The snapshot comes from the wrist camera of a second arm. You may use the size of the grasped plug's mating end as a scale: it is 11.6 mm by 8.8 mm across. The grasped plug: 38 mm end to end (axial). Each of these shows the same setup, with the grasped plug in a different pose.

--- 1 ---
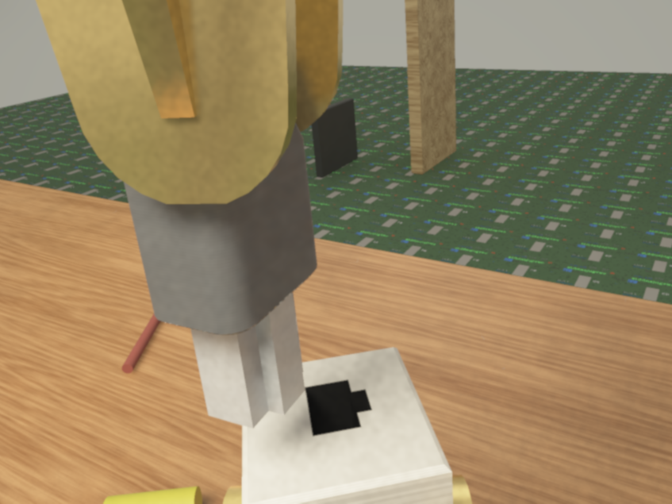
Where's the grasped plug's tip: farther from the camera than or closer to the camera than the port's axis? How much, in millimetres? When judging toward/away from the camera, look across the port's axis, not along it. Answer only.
Closer, 9.2 mm
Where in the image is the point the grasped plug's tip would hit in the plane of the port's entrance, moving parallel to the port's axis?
(268, 460)

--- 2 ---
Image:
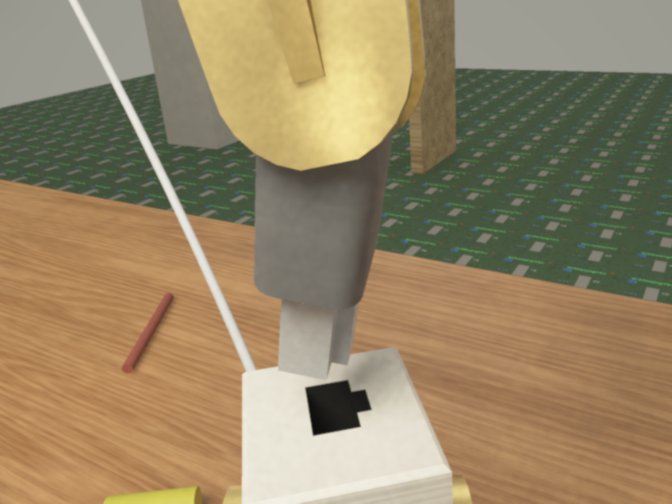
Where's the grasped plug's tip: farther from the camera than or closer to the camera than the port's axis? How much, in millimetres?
Closer, 1.9 mm
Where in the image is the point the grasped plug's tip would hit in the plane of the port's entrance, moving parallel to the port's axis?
(320, 415)

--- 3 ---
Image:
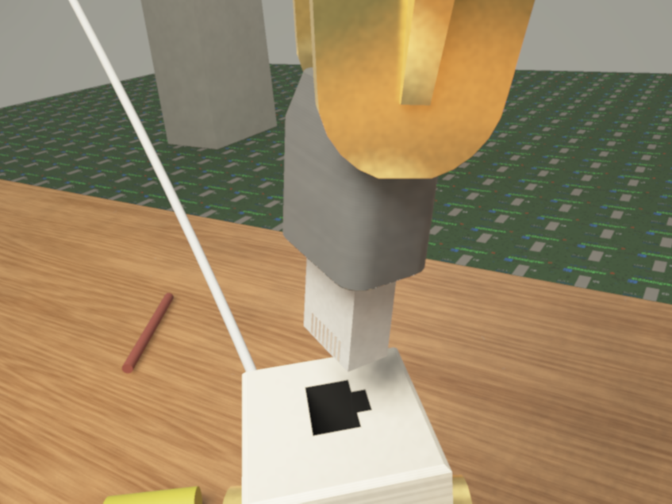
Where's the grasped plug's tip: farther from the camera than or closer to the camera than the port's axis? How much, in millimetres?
Closer, 0.6 mm
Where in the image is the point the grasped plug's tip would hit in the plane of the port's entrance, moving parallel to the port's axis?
(350, 406)

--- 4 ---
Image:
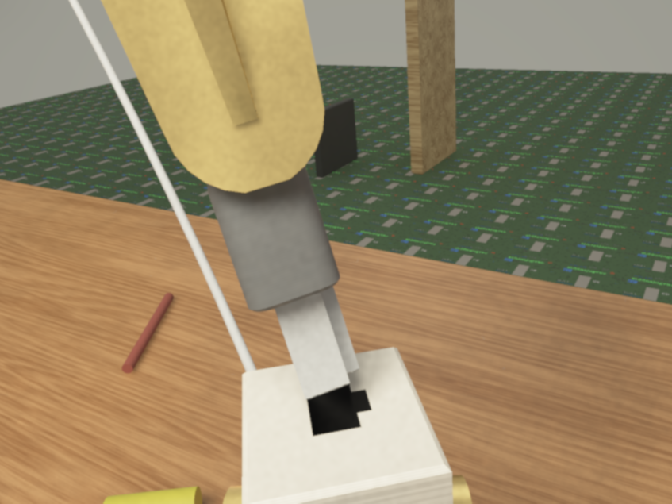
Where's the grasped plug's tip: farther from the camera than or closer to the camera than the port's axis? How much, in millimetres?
Farther, 2.0 mm
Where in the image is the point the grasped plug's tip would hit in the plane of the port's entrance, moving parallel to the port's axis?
(324, 398)

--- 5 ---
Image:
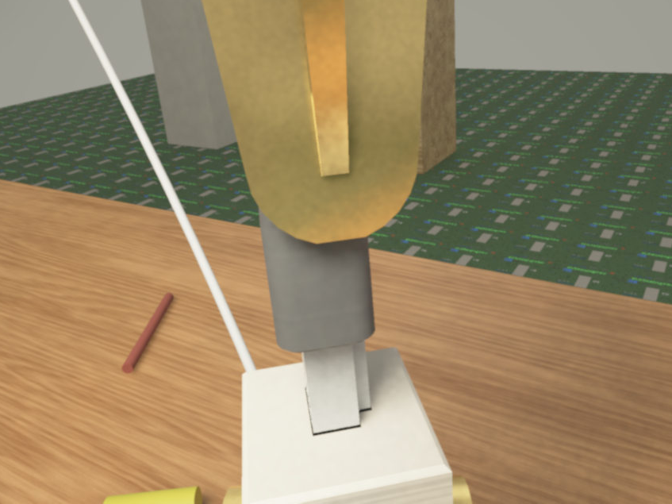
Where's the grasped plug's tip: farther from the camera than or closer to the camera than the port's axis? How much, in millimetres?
0.0 mm
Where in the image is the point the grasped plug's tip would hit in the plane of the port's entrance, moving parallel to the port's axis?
(331, 406)

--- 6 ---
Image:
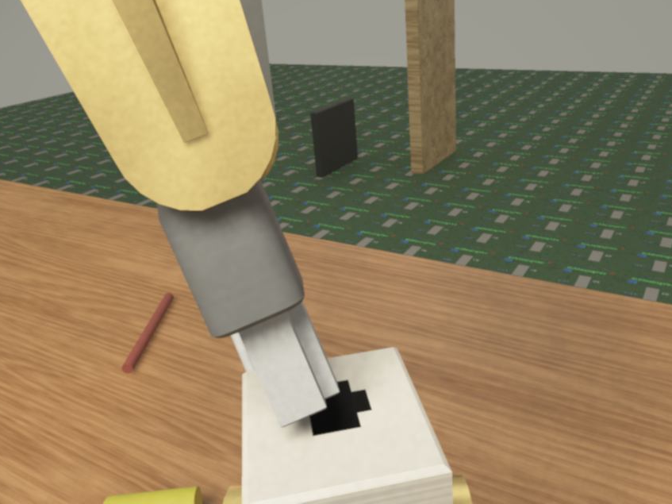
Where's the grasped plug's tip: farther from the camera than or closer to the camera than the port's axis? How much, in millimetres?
Closer, 2.4 mm
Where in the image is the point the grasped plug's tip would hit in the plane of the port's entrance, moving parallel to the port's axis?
(305, 420)

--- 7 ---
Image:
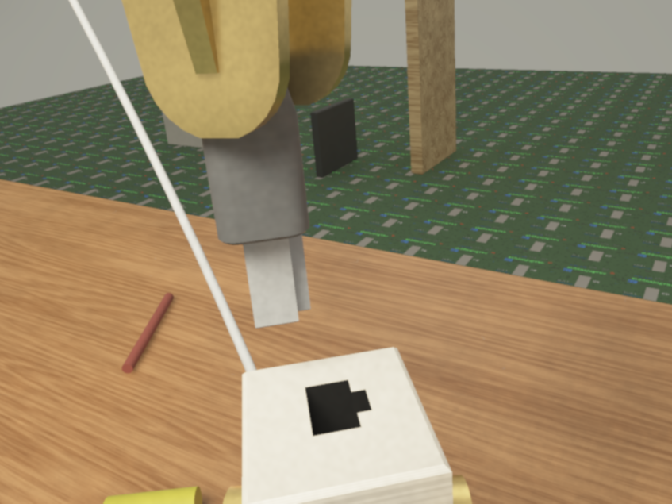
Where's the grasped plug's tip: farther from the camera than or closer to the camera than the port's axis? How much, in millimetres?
Farther, 12.8 mm
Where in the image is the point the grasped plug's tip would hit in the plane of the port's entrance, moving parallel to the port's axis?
(283, 366)
